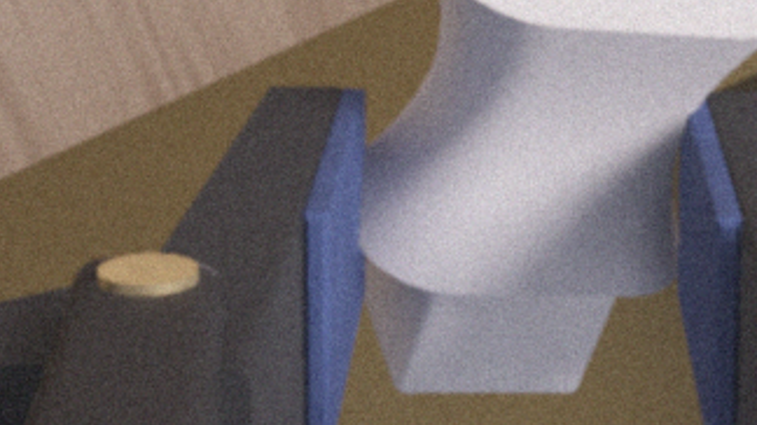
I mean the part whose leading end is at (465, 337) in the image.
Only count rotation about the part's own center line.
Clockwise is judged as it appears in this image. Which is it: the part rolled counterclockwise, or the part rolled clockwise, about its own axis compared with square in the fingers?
Counterclockwise
